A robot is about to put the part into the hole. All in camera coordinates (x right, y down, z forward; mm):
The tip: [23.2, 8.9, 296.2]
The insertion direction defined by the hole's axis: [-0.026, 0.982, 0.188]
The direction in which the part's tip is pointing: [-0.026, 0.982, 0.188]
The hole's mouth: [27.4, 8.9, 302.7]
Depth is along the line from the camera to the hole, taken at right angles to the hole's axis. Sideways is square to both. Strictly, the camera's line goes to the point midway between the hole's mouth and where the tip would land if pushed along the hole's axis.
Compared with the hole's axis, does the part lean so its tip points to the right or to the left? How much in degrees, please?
0.0°
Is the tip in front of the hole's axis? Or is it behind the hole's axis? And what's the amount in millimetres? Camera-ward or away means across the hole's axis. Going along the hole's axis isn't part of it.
7 mm in front
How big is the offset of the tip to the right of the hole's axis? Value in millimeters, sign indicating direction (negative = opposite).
-4
